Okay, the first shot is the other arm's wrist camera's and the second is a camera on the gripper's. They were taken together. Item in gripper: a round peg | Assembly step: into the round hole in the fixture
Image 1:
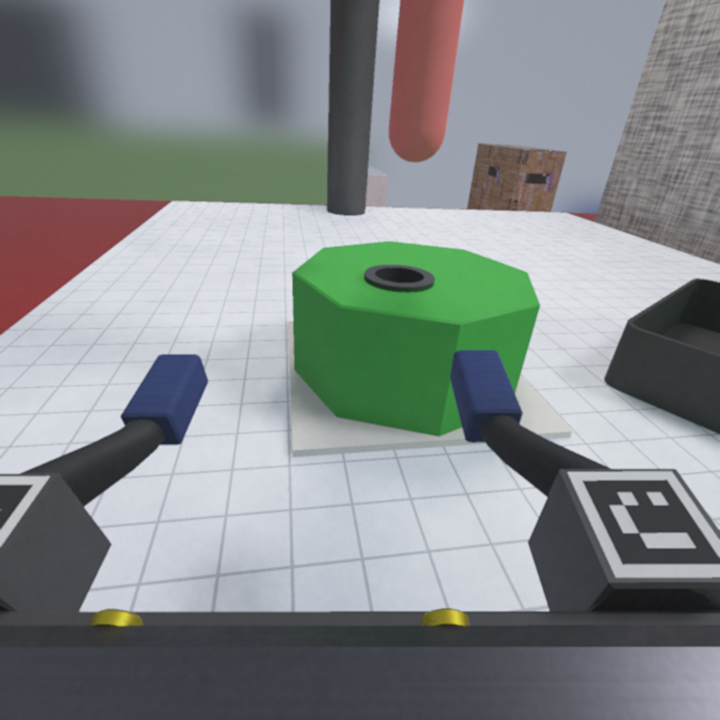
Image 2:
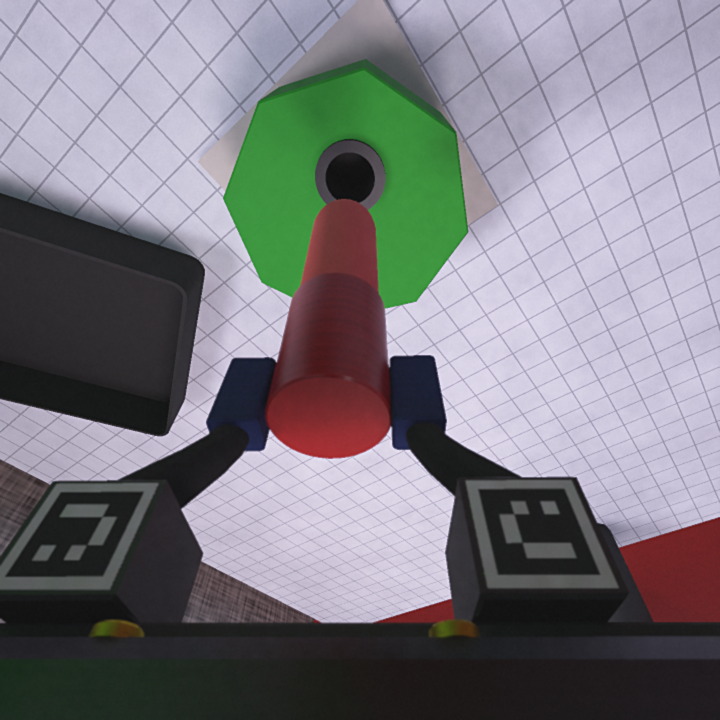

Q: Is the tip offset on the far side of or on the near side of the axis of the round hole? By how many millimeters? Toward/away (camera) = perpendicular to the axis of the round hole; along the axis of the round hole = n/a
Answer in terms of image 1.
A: far side, 2 mm
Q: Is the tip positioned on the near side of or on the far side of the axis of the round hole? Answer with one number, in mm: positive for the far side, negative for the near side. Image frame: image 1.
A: +2
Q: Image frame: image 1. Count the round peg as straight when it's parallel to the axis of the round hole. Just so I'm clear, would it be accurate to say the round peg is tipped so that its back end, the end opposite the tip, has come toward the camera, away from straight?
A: No
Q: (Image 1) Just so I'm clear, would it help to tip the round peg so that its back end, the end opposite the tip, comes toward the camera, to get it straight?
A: Yes
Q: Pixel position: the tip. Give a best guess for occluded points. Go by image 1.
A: [413, 162]
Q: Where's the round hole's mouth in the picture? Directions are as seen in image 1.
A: [399, 274]
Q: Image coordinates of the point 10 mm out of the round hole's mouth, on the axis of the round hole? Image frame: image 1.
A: [401, 252]
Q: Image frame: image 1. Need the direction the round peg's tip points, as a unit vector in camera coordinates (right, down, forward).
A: [-0.07, 0.89, 0.45]
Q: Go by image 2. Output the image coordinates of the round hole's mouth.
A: [350, 179]
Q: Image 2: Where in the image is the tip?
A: [345, 220]
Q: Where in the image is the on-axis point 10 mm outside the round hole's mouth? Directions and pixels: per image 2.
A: [349, 185]
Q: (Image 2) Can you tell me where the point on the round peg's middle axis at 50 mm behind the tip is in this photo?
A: [339, 291]
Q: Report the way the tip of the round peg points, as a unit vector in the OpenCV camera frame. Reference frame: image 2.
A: [0.00, -0.66, 0.75]
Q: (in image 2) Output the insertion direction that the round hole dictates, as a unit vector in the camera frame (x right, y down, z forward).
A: [0.01, -0.62, 0.78]
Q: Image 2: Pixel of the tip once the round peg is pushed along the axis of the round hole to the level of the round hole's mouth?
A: [350, 183]
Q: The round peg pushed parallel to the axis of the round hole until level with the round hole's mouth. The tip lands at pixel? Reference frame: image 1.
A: [401, 273]
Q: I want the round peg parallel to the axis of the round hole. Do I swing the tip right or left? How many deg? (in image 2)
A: right, 1°
